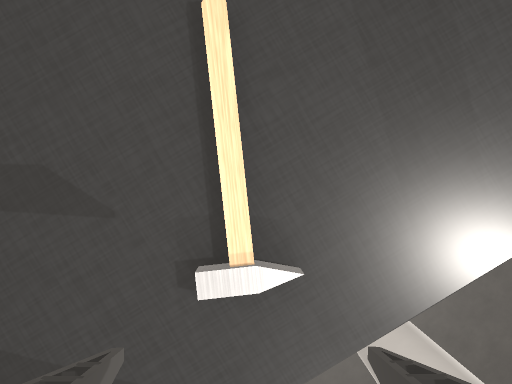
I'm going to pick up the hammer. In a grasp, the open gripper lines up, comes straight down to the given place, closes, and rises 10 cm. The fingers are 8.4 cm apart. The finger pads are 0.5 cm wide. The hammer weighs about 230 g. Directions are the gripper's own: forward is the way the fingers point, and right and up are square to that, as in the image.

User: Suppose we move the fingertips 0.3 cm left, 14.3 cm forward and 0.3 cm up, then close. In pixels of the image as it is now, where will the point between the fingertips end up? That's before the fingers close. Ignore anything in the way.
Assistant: (243, 259)

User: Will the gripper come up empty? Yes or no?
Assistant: No

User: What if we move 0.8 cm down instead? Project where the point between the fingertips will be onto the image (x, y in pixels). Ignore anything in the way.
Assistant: (246, 376)

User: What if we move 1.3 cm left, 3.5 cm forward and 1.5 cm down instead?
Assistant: (216, 349)

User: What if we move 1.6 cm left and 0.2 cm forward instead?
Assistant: (202, 350)
